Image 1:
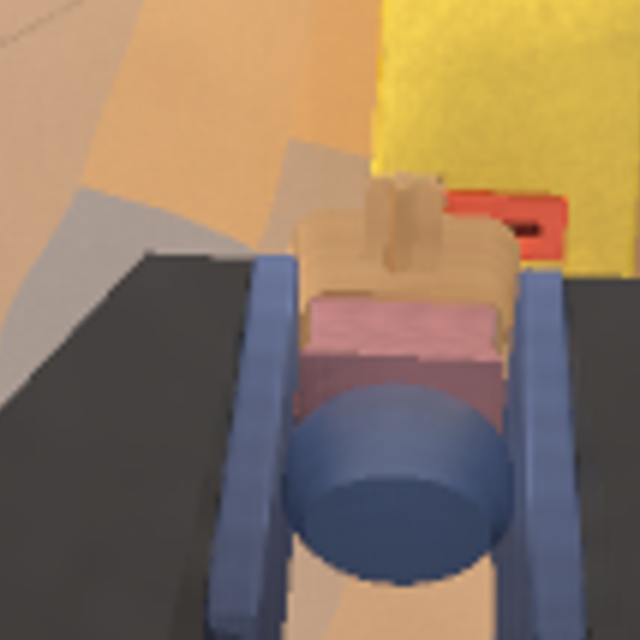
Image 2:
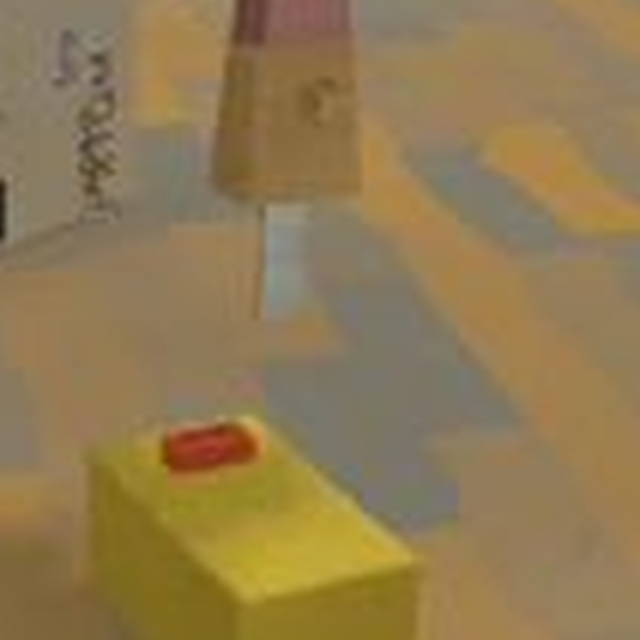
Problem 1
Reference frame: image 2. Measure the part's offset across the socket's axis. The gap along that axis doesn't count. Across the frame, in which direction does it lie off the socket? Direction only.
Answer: right
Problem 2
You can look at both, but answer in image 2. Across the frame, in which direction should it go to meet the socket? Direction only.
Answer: left
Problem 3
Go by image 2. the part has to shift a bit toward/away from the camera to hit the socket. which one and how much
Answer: toward, 4 mm
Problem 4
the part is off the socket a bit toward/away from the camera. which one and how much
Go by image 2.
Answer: away, 4 mm
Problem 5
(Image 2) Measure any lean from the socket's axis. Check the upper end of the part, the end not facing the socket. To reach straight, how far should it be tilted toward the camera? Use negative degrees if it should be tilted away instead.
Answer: 4°
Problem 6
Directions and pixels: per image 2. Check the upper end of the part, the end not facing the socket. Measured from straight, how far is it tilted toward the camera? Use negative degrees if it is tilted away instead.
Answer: -4°
